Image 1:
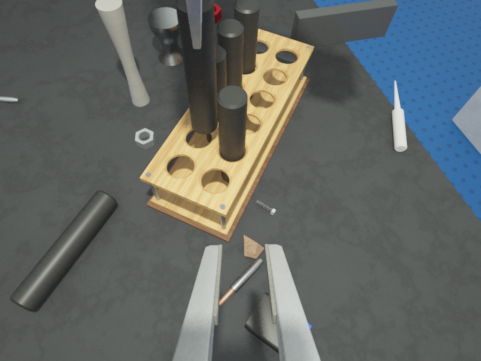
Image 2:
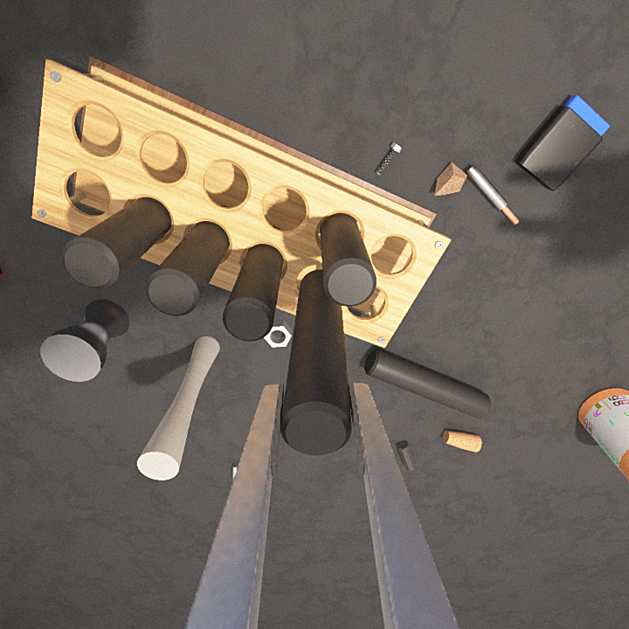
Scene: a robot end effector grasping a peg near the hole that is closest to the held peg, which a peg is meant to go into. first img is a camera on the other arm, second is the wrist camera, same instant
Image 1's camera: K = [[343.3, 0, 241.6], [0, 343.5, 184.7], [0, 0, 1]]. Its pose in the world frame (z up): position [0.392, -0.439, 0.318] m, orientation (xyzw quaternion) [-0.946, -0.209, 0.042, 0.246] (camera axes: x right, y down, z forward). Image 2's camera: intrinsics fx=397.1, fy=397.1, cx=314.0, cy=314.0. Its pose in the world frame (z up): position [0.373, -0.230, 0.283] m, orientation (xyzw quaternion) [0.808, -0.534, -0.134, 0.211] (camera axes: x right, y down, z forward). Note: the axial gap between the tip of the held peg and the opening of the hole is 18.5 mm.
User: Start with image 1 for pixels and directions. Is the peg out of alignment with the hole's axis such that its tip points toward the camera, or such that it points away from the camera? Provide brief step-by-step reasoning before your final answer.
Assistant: Tip at (204, 125)
50 mm back along its center line: (201, 82)
If it were straight, that would be at (200, 84)
The difference has a component of 1.4 px away from the camera
At about 0.95 px/mm, that's 1.4 / 0.95 = 1.5 mm
Its rear end leans asin(1.5 / 50) = 2° that way, so its tip points toward the camera
Final answer: Toward
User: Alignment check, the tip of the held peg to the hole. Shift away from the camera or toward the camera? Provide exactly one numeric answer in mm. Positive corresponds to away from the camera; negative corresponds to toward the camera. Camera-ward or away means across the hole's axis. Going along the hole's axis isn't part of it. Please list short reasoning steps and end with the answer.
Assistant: Image 1: tip at (204, 125), hole at (198, 136)
Image 2: tip at (320, 286), hole at (316, 285)
Let g be the gap along the axis, d the offset away from image 1's camera, and s the offset to the right in image 1
s ≈ 6.8 mm
In image 1 it looks 8.6 mm out along the axis: 0.61 g + 0.79 d - 0.01 s = 8.6
In image 2 it looks 2.1 mm across the axis (right is positive): -0.99 d - 0.15 s = 2.1
Solving: g = 18.3 mm, d = -3.2 mm
Final answer: +3.2
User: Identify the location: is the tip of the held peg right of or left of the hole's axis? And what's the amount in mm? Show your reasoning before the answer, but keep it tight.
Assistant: Tip at (204, 125), hole at (198, 136)
Gap along the axis ≈ 18.5 mm
Pushed straight in, it lands at (206, 137)
Its miss has a component of 7.2 px right
Scale that way ≈ 1.06 px/mm
Offset = 7.2 / 1.06 = 6.8 mm
Final answer: 6.8 mm right
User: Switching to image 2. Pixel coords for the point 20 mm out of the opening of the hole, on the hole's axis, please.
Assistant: (316, 299)
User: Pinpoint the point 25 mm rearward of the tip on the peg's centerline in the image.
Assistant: (319, 306)
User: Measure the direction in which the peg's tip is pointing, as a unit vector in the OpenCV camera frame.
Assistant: [0.02, -0.47, 0.88]
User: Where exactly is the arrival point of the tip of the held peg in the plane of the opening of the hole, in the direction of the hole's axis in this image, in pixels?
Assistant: (319, 274)
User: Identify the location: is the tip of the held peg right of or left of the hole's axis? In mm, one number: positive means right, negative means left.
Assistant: +2.2
